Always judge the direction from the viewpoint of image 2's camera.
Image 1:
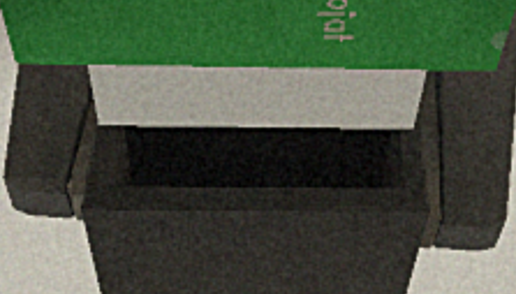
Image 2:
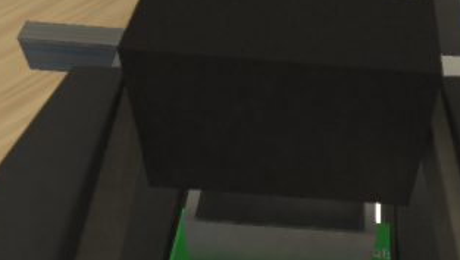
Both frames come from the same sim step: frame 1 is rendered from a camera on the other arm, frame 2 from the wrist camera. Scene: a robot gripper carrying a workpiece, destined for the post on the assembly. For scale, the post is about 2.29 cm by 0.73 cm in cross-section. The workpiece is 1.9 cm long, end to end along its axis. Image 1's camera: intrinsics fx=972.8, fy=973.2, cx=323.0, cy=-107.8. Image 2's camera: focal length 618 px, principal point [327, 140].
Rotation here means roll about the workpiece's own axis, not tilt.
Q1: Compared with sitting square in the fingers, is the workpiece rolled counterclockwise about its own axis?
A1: no

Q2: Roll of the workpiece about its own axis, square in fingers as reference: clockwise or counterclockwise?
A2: clockwise

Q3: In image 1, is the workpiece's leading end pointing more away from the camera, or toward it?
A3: toward
